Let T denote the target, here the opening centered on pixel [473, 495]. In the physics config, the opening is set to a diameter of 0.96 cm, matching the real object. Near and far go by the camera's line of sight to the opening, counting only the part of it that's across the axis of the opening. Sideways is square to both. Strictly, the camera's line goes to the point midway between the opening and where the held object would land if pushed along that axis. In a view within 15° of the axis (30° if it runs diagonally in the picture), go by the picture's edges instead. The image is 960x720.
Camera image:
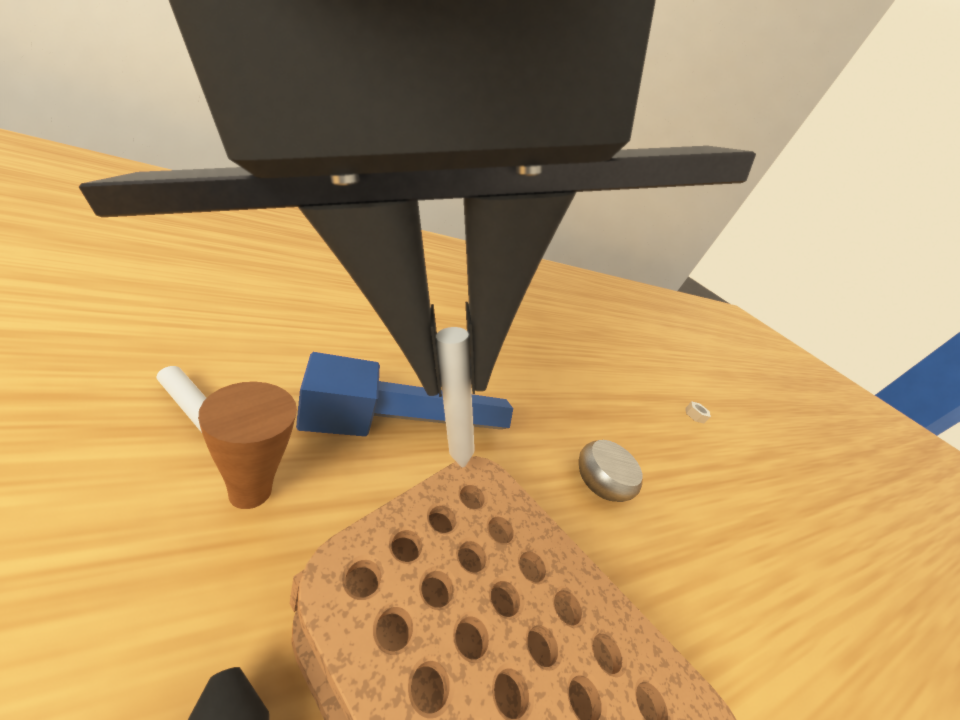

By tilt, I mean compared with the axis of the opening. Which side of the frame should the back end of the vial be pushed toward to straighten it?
Right
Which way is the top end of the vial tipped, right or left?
It's tipped left.
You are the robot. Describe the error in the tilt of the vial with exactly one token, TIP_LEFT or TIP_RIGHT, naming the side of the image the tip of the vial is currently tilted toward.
TIP_RIGHT
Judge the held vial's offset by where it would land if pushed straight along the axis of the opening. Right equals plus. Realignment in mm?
9 mm
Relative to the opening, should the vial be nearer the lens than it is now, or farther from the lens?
Nearer
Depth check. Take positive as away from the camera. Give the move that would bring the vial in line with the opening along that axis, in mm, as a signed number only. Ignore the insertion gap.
-3
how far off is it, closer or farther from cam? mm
farther, 3 mm
